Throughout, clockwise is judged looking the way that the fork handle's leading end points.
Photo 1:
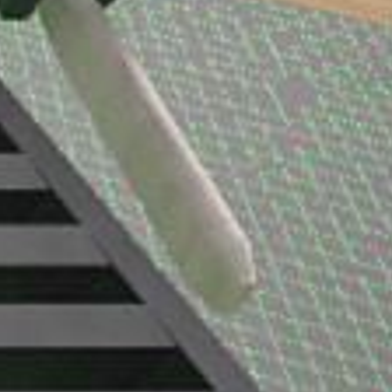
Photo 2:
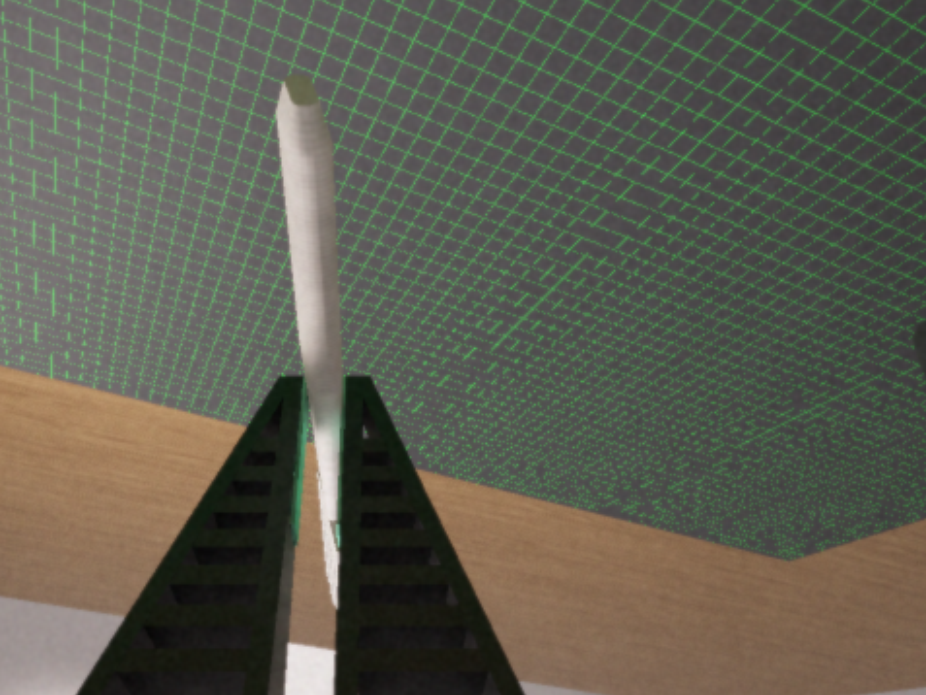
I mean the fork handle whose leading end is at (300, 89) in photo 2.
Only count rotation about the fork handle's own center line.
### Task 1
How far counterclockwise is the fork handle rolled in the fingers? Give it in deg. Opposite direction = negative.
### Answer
-13

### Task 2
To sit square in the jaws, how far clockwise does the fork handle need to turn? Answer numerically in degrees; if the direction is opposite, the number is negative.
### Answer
-13
